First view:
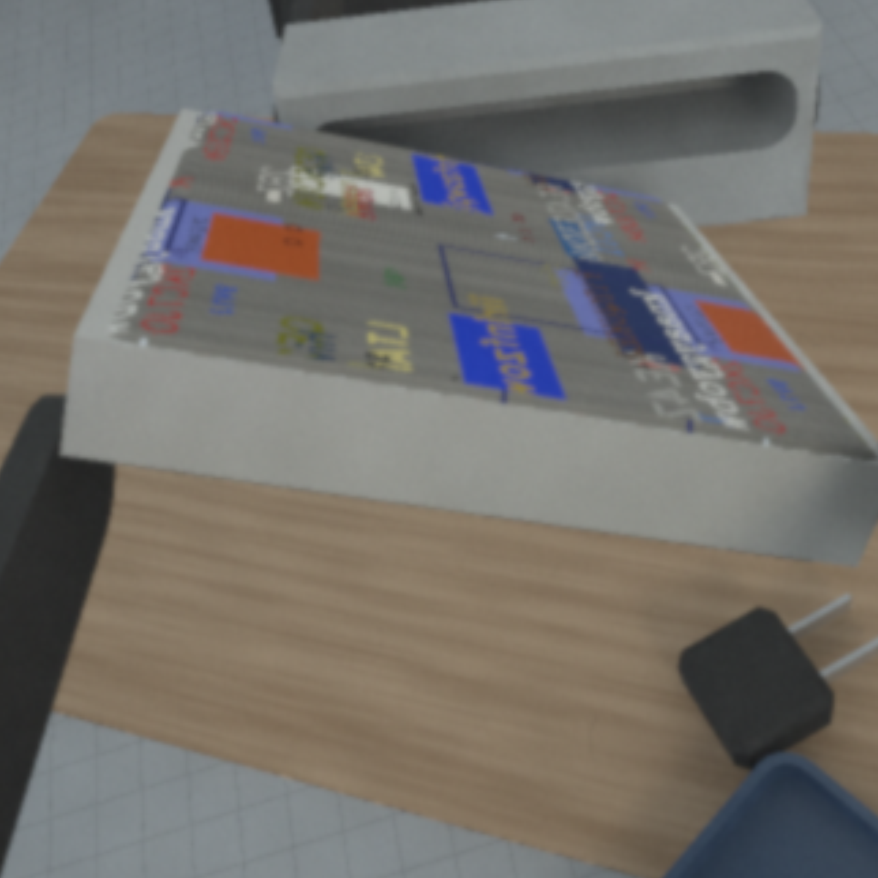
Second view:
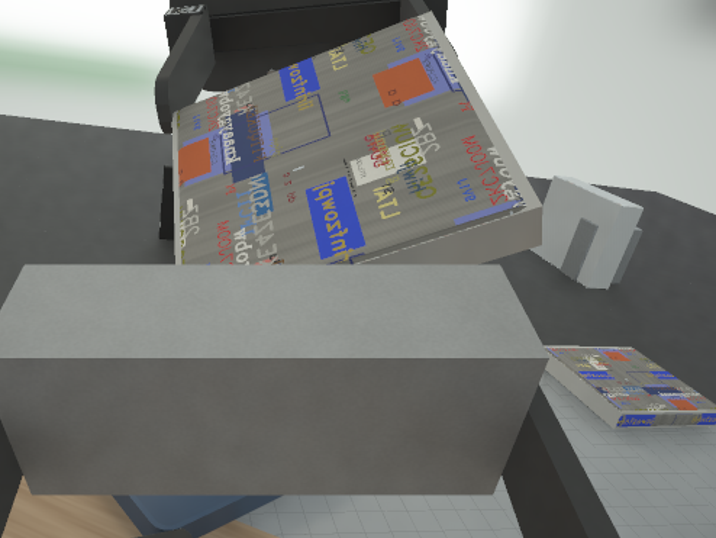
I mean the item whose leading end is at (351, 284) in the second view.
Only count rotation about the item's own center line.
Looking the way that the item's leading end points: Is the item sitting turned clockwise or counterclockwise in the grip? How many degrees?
clockwise, 14°
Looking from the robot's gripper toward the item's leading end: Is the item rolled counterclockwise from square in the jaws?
no
